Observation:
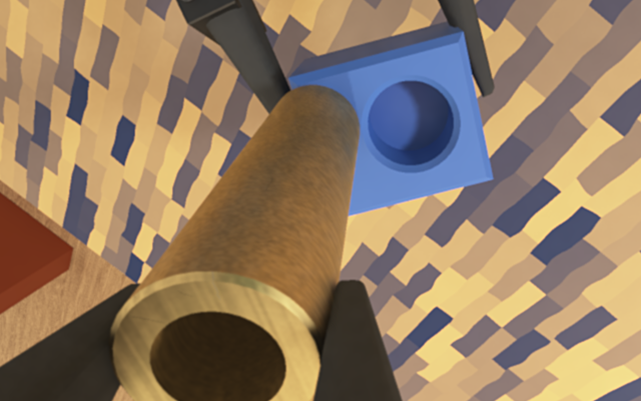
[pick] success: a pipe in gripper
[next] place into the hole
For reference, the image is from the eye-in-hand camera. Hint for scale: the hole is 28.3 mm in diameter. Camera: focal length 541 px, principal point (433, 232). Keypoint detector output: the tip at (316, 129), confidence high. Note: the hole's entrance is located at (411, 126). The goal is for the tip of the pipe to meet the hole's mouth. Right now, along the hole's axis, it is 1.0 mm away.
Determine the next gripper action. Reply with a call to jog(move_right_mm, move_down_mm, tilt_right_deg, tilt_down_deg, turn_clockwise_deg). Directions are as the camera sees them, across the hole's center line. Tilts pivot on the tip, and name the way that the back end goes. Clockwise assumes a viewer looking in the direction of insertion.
jog(30.4, 0.0, 0, -1, 0)
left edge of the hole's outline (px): (367, 126)
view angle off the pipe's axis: 17°
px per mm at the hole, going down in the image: 3.0
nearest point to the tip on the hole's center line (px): (411, 126)
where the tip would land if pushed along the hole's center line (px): (316, 128)
